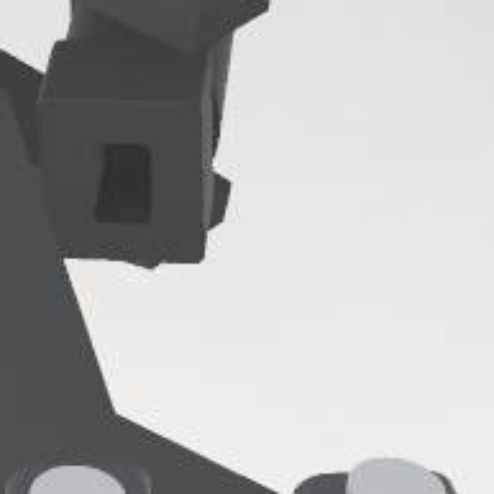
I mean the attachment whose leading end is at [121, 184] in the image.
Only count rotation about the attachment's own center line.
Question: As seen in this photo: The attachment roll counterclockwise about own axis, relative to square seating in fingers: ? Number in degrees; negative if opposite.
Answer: 10
